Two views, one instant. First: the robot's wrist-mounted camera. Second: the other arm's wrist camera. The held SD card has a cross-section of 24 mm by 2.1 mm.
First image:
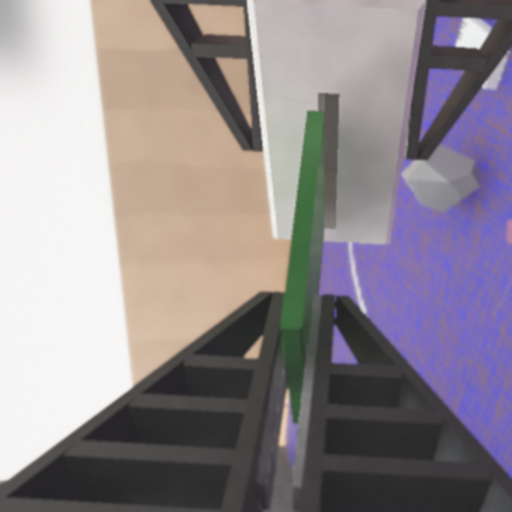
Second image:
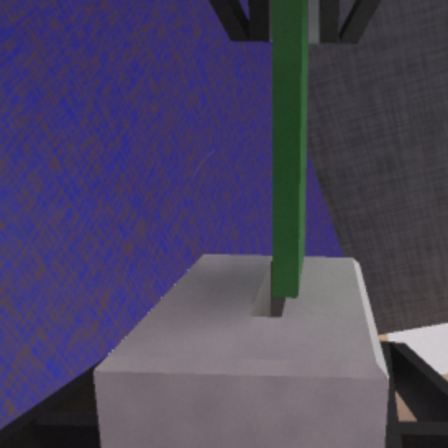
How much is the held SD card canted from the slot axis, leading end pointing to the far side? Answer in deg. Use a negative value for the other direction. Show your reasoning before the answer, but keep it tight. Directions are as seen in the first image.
If it were straight, the held SD card would be seen about 44° from end-on
It's seen about 44° from end-on
Its tail end leans 44 - 44 = 0°
So: 0
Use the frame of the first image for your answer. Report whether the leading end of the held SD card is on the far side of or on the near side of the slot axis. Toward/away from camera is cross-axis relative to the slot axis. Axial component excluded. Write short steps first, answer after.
The first image: leading end at [316, 181], slot at [327, 169]
The second image: leading end at [291, 269], slot at [275, 284]
Let g be the gap along the axis, d the offset away from the first image's camera, and s the offset to the right in the first image
s ≈ -1.4 mm
In the first image it looks 1.8 mm out along the axis: 0.68 g + 0.73 d + 0.01 s = 1.8
In the second image it looks 1.4 mm out along the axis: 0.98 g + 0.21 d + 0.03 s = 1.4
Solving: g = 1.2 mm, d = 1.4 mm
So: Far side
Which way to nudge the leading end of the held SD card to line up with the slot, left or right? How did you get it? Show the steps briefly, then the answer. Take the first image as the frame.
Leading end at [316, 181], slot at [327, 169]
Gap along the axis ≈ 1.2 mm
Pushed straight in, it lands at [317, 176]
Its miss has a component of 10.1 px left
Scale that way ≈ 7.05 px/mm
Offset = 10.1 / 7.05 = 1.4 mm
So: Right
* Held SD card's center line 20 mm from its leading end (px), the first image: [304, 297]
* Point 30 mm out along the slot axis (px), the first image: [311, 354]
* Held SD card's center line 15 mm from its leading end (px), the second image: [293, 104]
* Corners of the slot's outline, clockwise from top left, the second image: [270, 260], [293, 261], [281, 317], [248, 316]
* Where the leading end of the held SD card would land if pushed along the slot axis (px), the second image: [291, 281]
